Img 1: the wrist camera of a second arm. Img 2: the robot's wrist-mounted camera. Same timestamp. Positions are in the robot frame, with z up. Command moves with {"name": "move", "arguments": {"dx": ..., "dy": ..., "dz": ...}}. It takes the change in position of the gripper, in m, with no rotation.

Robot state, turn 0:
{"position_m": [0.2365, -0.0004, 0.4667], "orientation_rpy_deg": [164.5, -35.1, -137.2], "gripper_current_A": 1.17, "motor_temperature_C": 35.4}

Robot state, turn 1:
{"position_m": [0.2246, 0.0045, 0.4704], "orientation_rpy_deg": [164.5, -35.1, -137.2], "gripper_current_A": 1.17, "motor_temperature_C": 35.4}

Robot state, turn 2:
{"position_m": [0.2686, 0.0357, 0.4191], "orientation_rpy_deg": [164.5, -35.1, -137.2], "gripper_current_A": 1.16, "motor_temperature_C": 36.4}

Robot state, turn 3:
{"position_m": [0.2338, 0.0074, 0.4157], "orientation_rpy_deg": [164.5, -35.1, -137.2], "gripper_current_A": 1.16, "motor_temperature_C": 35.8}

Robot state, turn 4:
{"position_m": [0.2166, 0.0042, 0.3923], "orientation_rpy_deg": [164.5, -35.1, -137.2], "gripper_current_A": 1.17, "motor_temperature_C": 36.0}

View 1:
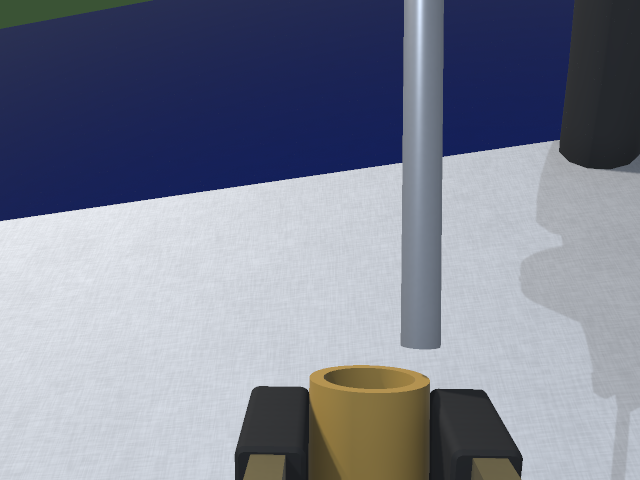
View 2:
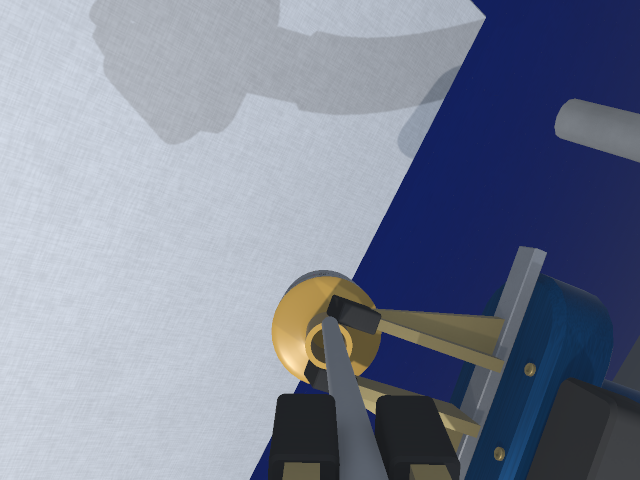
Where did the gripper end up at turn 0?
[0.2365, -0.0004, 0.4667]
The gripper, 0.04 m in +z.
{"name": "move", "arguments": {"dx": 0.0000, "dy": 0.0000, "dz": 0.0400}}
